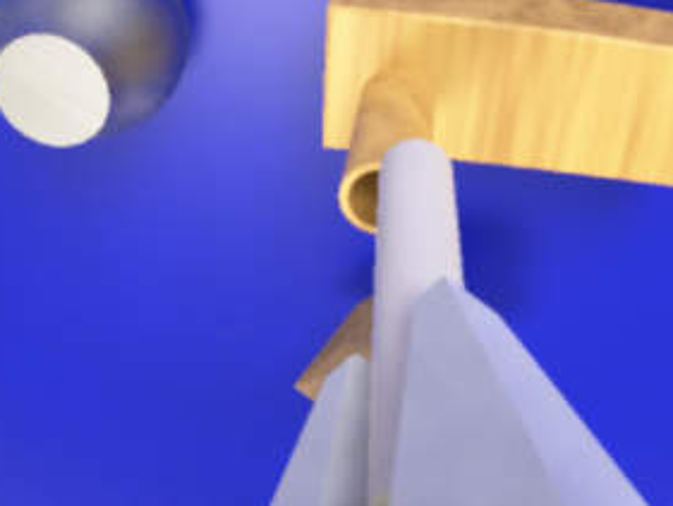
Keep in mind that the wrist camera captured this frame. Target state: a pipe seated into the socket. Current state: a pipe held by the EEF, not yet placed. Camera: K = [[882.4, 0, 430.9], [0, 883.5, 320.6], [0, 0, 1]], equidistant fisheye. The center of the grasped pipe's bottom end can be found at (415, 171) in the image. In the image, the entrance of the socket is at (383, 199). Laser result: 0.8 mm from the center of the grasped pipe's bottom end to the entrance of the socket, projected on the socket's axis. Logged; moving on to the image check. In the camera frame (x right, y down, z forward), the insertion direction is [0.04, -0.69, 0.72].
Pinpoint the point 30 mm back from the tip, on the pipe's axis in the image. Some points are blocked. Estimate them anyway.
(418, 284)

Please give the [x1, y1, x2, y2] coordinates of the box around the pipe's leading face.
[379, 139, 451, 202]

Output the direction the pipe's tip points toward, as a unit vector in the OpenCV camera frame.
[-0.03, -0.63, 0.78]

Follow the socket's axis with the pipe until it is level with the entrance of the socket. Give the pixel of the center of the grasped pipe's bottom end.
(415, 169)

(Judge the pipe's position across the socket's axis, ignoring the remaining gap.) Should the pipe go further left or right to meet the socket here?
left

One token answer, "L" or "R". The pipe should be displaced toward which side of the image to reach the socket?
L

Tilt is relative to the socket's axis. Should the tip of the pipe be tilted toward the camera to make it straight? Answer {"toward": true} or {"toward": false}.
{"toward": true}

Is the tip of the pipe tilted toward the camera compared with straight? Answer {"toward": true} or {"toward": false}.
{"toward": false}

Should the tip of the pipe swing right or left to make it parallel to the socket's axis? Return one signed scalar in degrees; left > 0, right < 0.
-3.3

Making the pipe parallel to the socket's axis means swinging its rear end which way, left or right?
Left

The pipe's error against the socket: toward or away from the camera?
Toward

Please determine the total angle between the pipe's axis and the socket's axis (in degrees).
6.0°
